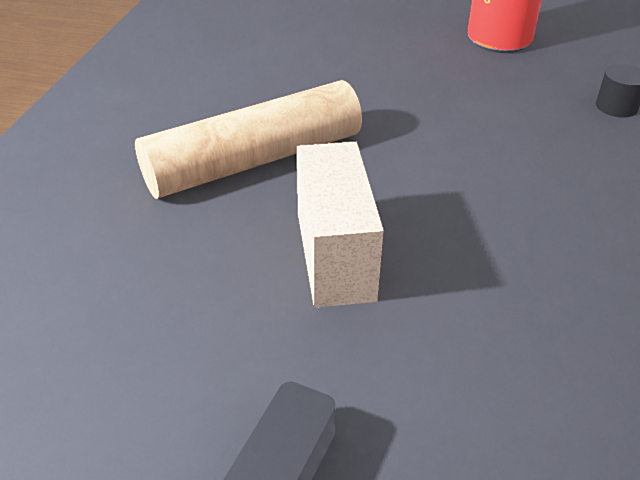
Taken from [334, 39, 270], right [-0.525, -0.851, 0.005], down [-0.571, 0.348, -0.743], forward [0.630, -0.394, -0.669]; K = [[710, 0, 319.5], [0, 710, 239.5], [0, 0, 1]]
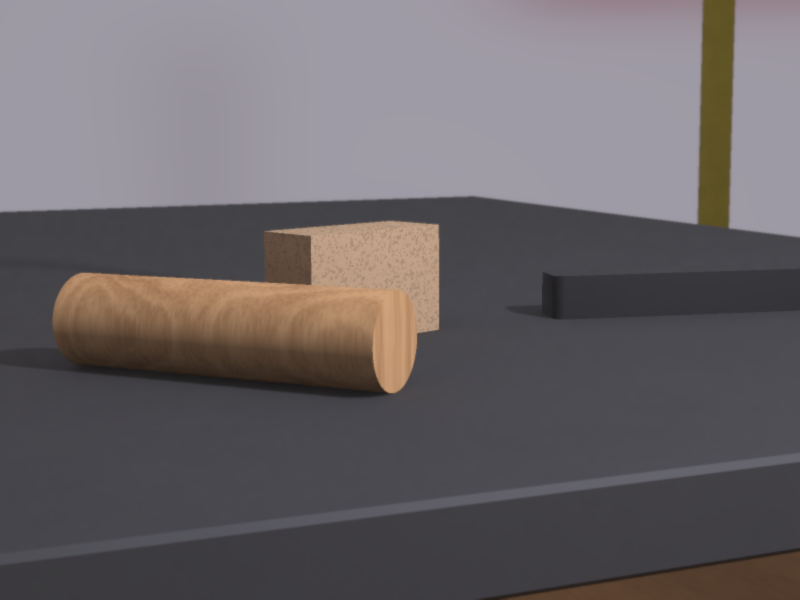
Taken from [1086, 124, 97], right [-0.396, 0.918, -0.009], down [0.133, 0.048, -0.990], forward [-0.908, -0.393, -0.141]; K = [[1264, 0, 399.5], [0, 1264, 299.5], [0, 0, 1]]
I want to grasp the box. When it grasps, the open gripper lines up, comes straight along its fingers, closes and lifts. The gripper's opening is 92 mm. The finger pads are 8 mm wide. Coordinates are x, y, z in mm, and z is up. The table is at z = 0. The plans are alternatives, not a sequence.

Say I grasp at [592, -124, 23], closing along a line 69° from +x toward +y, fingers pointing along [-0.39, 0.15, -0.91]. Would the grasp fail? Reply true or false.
false

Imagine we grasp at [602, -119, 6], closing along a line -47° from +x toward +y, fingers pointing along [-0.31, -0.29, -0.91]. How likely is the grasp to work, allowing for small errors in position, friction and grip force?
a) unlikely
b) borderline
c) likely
a

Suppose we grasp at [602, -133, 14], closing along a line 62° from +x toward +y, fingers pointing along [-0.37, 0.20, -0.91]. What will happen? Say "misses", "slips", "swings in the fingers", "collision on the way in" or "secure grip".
secure grip

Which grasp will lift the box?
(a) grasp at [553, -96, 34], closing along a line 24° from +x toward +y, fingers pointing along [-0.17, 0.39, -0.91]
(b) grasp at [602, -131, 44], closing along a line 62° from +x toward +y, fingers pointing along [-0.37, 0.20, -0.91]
(b)

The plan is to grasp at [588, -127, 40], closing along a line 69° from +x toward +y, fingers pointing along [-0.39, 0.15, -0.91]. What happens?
It's held firmly, and lifts cleanly.

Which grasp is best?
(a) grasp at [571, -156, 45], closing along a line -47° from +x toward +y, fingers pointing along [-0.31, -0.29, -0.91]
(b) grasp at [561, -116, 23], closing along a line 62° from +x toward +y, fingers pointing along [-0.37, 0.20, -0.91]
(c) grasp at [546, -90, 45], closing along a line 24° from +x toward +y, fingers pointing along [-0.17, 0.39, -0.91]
(b)

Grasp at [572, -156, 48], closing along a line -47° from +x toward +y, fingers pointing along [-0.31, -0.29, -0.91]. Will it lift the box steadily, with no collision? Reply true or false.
false

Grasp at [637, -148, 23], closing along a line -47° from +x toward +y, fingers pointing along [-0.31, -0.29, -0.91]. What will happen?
A finger hits the rod on the way in.

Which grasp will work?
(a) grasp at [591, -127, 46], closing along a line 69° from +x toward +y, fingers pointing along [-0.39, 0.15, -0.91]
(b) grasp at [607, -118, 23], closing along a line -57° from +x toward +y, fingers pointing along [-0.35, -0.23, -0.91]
(a)
